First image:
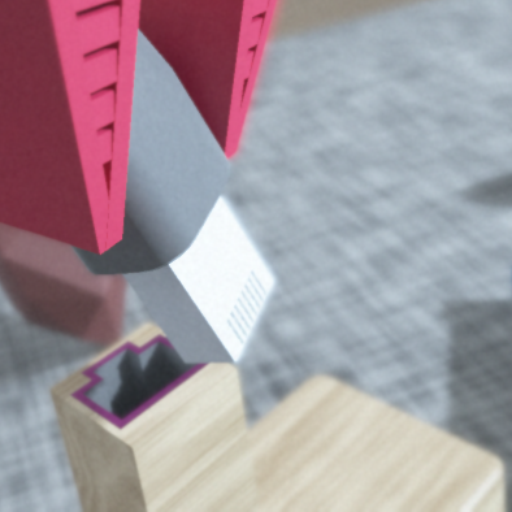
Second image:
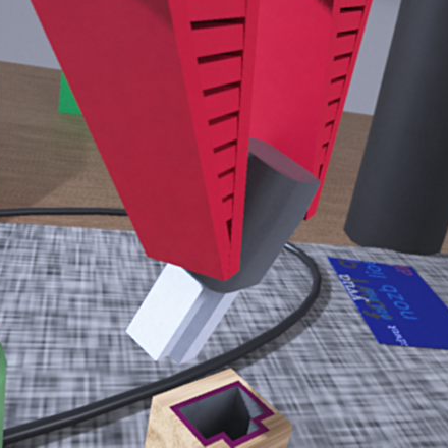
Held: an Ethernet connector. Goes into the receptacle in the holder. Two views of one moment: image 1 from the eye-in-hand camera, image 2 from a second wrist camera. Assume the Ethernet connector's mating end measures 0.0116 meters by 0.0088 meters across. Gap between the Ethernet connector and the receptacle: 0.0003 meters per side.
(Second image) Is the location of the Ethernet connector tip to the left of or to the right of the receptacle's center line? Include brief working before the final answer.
Tip at [162, 338], receptacle at [222, 410]
Gap along the axis ≈ 8.6 mm
Pushed straight in, it lands at [154, 383]
Its miss has a component of 72.1 px to the left
Scale that way ≈ 6.27 px/mm
Offset = 72.1 / 6.27 = 11.5 mm
Final answer: left
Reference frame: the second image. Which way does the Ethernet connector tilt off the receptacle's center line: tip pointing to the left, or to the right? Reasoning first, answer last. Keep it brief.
Tip at [162, 338]
30 mm back along its center line: [262, 180]
If it were straight, that would be at [192, 157]
The difference has a component of 73.7 px to the right
At about 7.07 px/mm, that's 73.7 / 7.07 = 10.4 mm
Its upper end leans asin(10.4 / 30) = 20° that way, so its tip points to the left
Final answer: left
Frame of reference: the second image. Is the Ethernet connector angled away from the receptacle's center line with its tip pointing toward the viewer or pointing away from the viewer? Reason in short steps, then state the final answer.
If it were straight, the Ethernet connector would be seen about 56° from end-on
It's seen about 60° from end-on
Its upper end leans 60 - 56 = 4° away from the viewer, so its tip points toward the viewer
Final answer: toward
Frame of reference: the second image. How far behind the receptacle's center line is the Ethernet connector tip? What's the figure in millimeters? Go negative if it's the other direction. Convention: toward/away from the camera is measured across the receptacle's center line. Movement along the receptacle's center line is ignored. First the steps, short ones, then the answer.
The second image: tip at [162, 338], receptacle at [222, 410]
The first image: tip at [231, 323], receptacle at [141, 378]
Let g be the gap along the axis, d the offset away from the second image's camera, and s the offset to the right in the second image
s ≈ -11.5 mm
In the second image it looks 8.3 mm out along the axis: 0.77 g + 0.64 d + 0.05 s = 8.3
In the first image it looks 3.5 mm out along the axis: 0.79 g - 0.6 d + 0.1 s = 3.5
Solving: g = 8.6 mm, d = 3.5 mm
Final answer: 3.5
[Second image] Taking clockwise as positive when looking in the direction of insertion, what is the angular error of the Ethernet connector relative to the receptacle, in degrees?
-18°
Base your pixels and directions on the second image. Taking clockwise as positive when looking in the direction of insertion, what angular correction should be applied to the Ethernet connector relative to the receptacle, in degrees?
18°
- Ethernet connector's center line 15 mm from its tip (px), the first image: [162, 219]
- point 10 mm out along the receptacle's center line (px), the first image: [125, 306]
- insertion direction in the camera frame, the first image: [0.18, 0.91, 0.37]
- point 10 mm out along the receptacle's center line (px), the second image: [234, 357]
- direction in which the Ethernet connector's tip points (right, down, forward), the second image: [-0.52, 0.82, 0.26]
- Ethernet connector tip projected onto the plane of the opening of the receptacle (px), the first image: [242, 386]
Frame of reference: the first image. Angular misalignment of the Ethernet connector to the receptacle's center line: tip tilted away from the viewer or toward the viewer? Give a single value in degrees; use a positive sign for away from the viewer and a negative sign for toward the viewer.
1
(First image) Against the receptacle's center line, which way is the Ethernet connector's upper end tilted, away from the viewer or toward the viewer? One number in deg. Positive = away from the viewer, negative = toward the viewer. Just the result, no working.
-1
